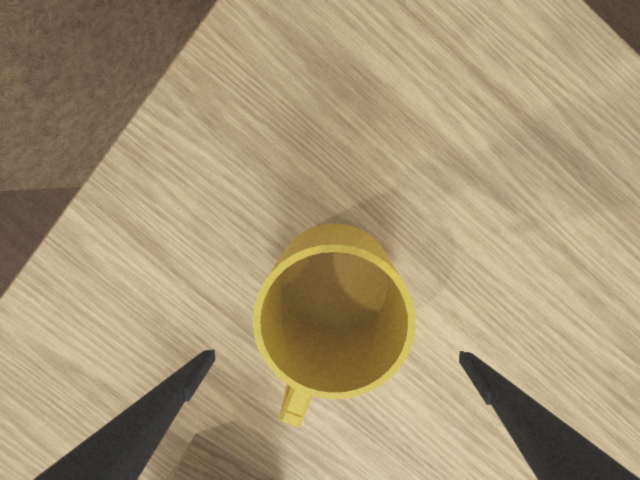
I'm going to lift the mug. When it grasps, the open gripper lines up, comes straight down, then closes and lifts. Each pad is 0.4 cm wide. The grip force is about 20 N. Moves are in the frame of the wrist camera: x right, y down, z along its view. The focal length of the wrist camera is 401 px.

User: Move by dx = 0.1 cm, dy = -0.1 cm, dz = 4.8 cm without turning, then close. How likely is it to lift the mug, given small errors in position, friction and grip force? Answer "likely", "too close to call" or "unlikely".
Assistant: likely

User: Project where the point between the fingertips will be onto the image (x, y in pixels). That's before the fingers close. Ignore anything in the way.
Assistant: (334, 324)

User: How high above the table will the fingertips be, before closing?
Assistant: 7.0 cm
